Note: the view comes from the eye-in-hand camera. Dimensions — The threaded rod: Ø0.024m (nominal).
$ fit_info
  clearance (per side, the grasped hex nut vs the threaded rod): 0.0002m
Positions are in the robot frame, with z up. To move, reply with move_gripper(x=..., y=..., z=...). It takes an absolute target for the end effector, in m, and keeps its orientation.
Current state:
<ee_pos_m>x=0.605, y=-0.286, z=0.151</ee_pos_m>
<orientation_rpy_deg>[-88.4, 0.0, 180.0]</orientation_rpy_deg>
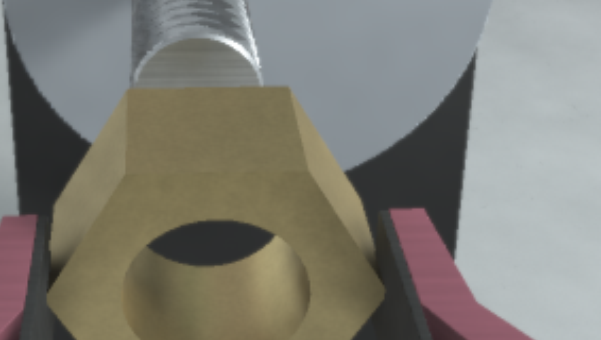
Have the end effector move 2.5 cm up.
move_gripper(x=0.605, y=-0.286, z=0.176)
